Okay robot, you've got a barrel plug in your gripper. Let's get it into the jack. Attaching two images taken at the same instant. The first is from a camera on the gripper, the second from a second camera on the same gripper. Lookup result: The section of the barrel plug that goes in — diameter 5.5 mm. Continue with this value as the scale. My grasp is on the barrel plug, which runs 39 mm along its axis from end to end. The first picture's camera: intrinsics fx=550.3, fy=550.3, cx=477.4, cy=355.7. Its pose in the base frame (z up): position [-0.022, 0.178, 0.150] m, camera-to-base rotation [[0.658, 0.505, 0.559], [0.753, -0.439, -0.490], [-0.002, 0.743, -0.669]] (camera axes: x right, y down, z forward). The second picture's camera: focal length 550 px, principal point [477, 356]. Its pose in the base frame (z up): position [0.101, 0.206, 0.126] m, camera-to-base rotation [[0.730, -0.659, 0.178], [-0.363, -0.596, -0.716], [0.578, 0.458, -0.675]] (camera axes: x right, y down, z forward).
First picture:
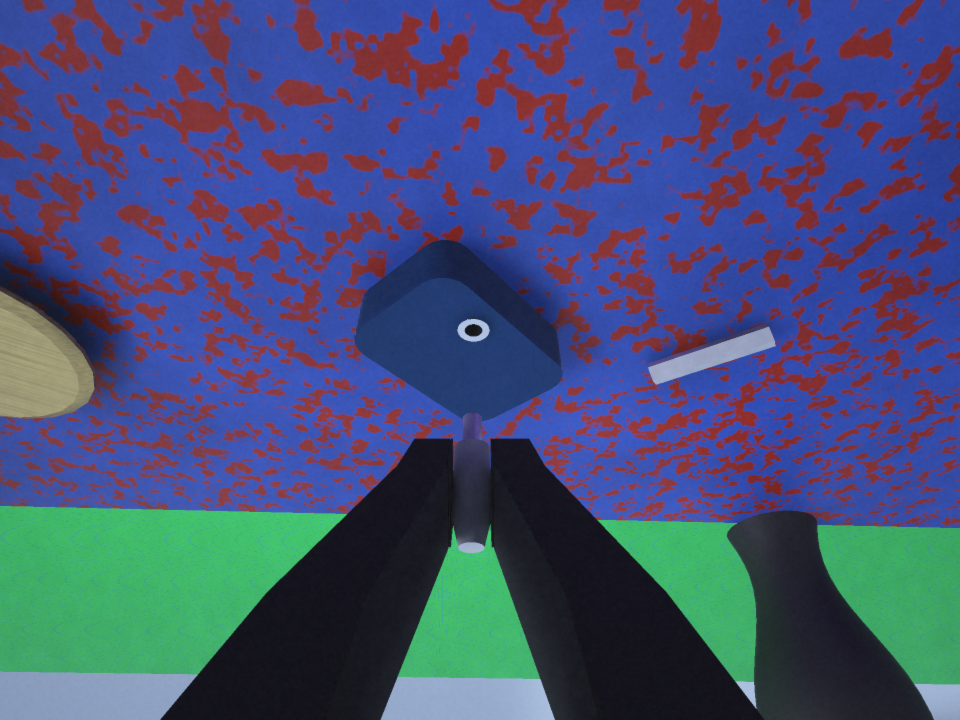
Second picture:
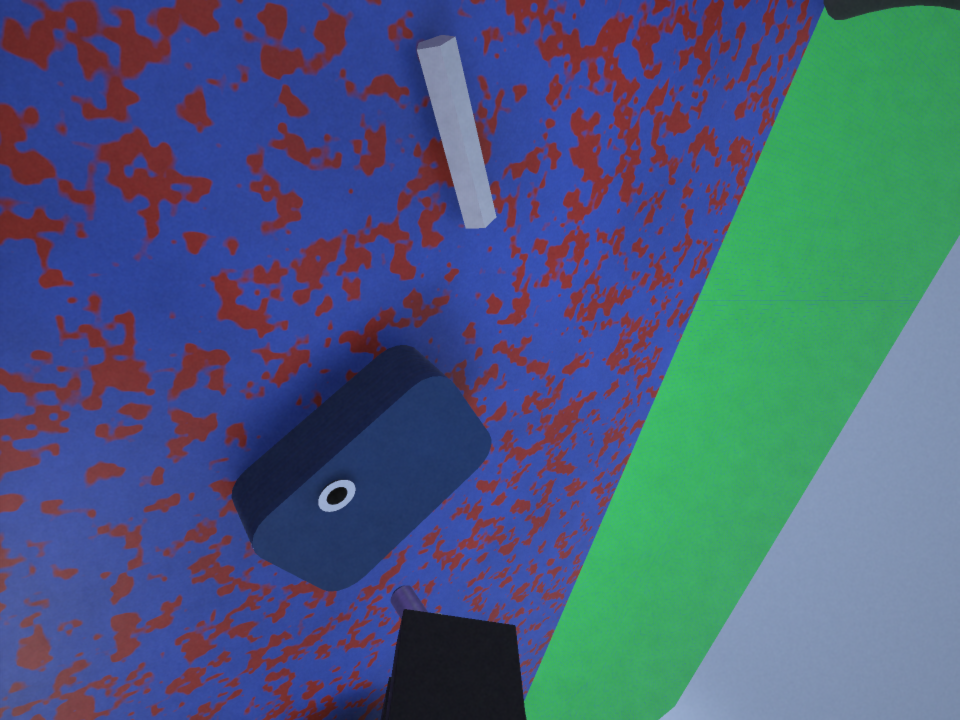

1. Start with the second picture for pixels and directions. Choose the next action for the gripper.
It's lined up and straight, so push it straight in.
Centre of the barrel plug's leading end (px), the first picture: [472, 415]
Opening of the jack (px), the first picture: [473, 330]
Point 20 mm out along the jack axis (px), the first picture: [473, 376]
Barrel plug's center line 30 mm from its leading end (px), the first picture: [471, 512]
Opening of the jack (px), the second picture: [337, 495]
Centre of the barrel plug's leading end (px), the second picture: [399, 592]
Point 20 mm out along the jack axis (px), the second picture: [370, 547]
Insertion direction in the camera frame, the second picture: [-0.58, -0.46, 0.67]
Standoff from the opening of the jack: 34.8 mm
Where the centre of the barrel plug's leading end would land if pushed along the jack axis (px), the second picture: [337, 495]
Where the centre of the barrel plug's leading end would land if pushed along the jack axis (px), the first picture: [473, 330]
